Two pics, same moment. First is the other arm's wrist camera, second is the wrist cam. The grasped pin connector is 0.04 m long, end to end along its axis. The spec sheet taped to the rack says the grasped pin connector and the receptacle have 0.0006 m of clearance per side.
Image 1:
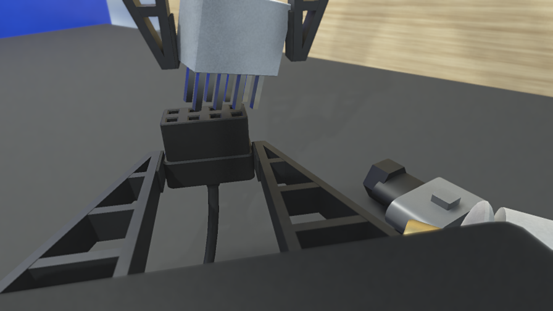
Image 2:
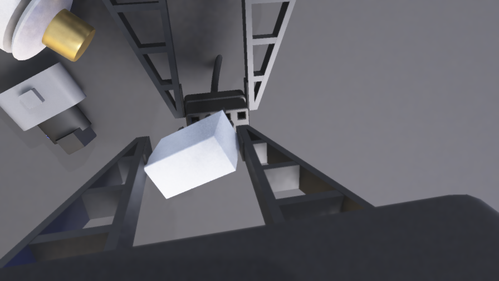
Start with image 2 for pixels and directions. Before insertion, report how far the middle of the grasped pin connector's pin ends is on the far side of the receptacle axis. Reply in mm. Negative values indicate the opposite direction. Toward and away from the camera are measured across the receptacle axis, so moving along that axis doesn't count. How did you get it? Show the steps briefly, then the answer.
Image 2: leading end at (206, 126), receptacle at (219, 125)
Image 1: leading end at (221, 104), receptacle at (204, 112)
Let g be the gap along the axis, d the offset away from image 2's camera, and s the offset to the right in image 2
s ≈ -6.7 mm
In image 2 it looks -1.1 mm out along the axis: 0.42 g + 0.91 d + 0.05 s = -1.1
In image 1 it looks 2.4 mm out along the axis: 0.93 g + 0.36 d - 0.01 s = 2.4
Solving: g = 3.5 mm, d = -2.4 mm
Answer: -2.4

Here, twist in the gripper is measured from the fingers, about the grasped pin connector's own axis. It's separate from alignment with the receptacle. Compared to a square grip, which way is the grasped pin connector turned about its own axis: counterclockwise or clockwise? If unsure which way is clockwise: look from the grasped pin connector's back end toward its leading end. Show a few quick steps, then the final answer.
Across its leading end, its midline runs from (200, 117) to (211, 134)
Square in the fingers, that would run from (205, 116) to (207, 135)
So it's rolled about 25° counterclockwise
Answer: Counterclockwise

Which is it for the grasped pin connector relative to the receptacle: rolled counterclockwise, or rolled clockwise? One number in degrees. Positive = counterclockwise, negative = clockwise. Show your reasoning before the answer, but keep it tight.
Across its leading end, its midline runs from (200, 117) to (211, 134)
Matched to the receptacle, that would run from (205, 116) to (207, 135)
So it's rolled about 25° counterclockwise
Answer: +25

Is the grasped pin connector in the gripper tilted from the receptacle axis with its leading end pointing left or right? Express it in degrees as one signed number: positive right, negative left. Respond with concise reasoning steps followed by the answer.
Leading end at (206, 126)
30 mm back along its center line: (193, 157)
If it were straight, that would be at (210, 155)
The difference has a component of 16.8 px left
At about 2.41 px/mm, that's 16.8 / 2.41 = 7.0 mm
Its back end leans asin(7.0 / 30) = 13° that way, so its leading end points right
Answer: +13
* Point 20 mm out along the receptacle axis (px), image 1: (198, 60)
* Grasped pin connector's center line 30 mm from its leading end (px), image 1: (234, 22)
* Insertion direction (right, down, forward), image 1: [0.02, 0.88, 0.47]
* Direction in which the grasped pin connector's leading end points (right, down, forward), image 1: [-0.21, 0.88, 0.42]
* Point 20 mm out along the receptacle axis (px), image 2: (223, 142)
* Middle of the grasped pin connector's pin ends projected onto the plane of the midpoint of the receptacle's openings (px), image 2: (205, 123)
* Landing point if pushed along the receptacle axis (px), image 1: (222, 113)
